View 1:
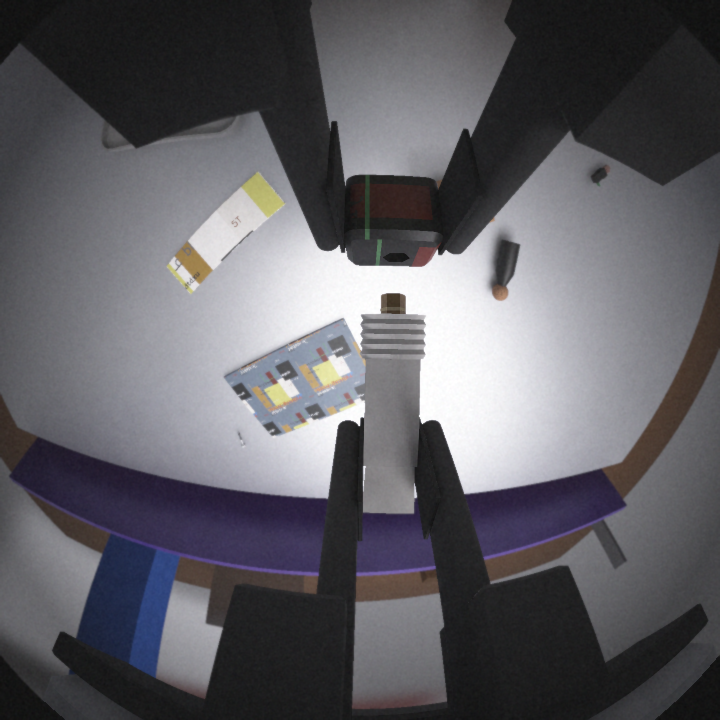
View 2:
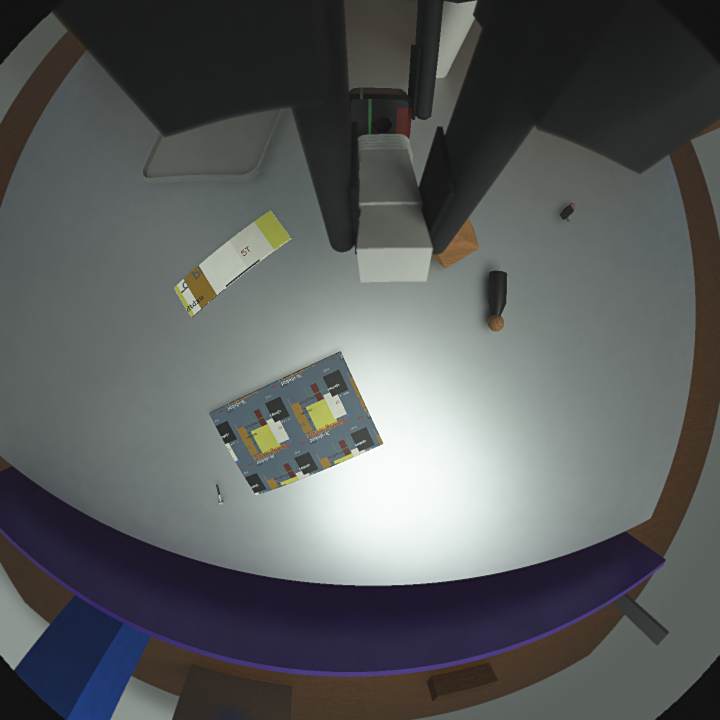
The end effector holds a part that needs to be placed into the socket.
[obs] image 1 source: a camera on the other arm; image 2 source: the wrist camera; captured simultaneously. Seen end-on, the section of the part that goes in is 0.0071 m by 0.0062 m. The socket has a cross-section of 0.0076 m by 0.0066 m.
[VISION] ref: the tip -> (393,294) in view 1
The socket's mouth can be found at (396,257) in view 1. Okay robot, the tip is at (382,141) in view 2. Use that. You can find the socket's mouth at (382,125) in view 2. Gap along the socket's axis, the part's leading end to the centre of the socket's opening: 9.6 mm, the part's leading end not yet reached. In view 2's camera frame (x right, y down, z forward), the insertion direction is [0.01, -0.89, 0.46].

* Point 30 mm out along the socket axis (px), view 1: (397,367)
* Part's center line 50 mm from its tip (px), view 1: (389,466)
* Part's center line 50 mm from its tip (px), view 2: (391,226)
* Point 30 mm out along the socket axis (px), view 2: (388,150)
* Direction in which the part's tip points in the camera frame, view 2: [0.01, -0.93, 0.37]
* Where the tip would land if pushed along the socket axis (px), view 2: (380,133)
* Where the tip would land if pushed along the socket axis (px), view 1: (392,262)
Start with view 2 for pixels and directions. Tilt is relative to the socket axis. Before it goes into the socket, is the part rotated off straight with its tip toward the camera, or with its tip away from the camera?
It's rotated with its tip toward the camera.
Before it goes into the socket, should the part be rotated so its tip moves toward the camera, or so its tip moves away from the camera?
It should be rotated so its tip moves away from the camera.
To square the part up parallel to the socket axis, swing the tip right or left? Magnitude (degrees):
Left, 1°
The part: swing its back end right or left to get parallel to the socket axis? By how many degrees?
Right, 1°
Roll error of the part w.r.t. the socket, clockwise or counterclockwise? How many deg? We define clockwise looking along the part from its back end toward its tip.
Counterclockwise, 3°
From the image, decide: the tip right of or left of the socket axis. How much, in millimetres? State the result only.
Left, 1.4 mm
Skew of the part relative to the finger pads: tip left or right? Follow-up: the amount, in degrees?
0°
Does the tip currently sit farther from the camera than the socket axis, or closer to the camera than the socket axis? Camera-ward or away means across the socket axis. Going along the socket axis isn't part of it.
Farther
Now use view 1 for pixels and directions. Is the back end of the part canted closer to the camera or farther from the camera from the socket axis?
Farther
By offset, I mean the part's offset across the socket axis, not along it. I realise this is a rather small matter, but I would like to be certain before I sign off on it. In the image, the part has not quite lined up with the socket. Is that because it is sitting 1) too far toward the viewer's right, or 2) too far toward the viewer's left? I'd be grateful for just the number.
2
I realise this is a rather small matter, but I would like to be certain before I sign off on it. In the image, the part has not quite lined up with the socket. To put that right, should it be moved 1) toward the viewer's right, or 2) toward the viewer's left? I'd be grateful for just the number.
1
